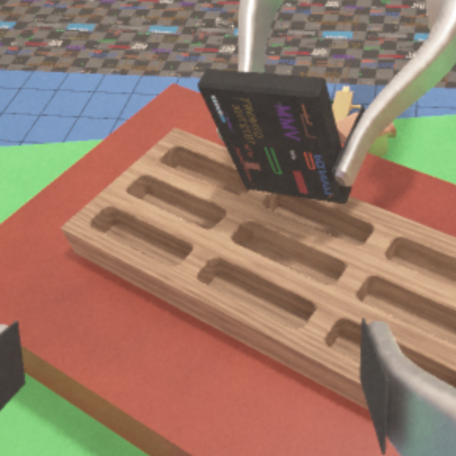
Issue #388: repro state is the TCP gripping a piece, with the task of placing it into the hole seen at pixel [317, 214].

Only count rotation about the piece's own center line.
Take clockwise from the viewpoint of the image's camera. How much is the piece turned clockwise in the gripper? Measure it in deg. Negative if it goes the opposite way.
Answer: -8
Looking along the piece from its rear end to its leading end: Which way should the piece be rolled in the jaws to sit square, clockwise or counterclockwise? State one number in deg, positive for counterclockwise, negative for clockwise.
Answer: -8
